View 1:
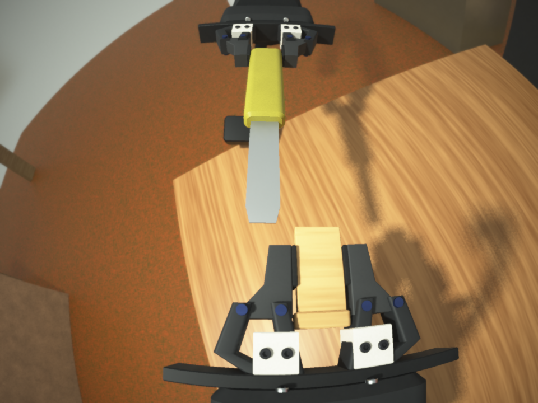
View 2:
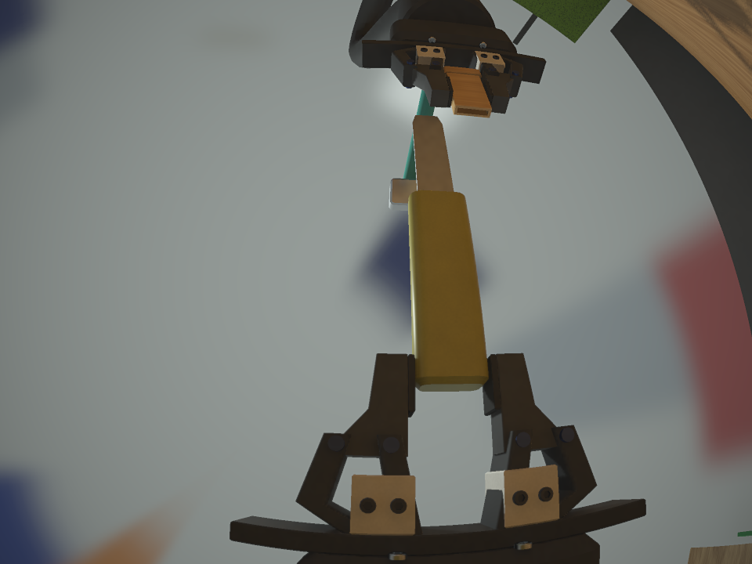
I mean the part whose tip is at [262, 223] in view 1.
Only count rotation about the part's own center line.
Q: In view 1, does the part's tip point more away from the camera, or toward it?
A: toward
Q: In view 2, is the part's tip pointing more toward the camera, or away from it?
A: away
